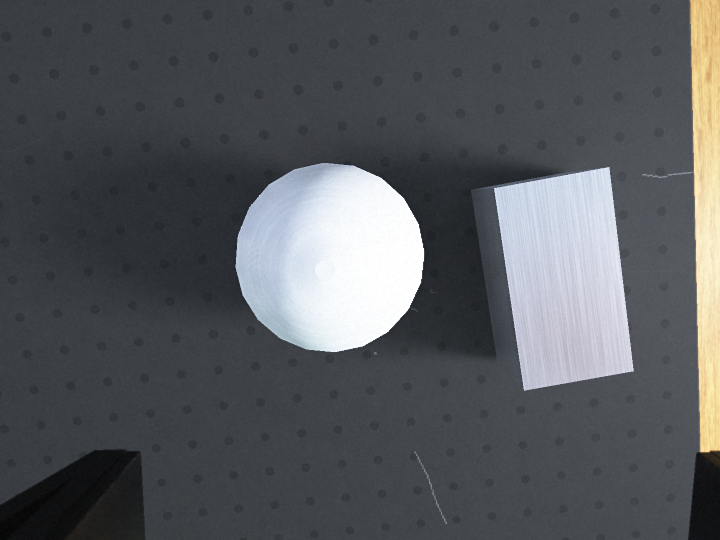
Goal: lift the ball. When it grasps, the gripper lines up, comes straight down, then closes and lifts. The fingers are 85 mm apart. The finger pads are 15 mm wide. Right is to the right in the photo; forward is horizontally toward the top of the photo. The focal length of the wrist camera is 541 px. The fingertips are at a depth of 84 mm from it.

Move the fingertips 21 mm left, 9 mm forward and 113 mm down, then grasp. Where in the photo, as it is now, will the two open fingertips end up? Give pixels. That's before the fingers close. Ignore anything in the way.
[206, 300] and [443, 301]

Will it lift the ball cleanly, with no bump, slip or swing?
No.

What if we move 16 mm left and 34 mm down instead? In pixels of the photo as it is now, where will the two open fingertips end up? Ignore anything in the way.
[131, 410] and [520, 411]
